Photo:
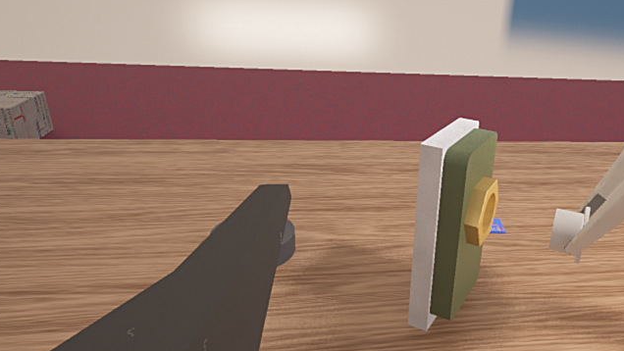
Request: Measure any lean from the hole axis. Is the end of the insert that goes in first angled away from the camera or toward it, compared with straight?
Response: toward
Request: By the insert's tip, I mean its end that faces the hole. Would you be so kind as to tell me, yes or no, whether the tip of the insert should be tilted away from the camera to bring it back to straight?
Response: Yes
